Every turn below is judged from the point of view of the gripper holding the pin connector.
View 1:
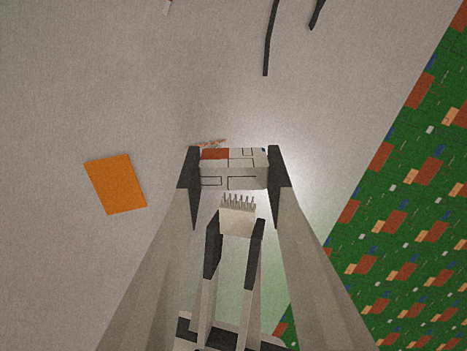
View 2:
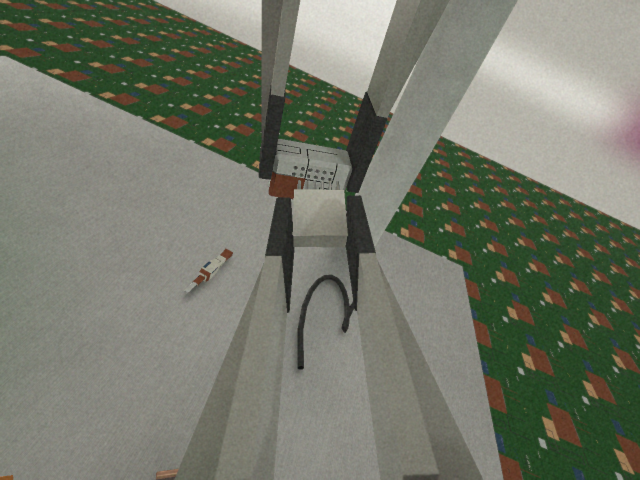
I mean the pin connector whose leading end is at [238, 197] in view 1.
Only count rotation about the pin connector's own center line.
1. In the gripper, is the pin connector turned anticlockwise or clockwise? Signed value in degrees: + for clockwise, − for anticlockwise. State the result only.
+4
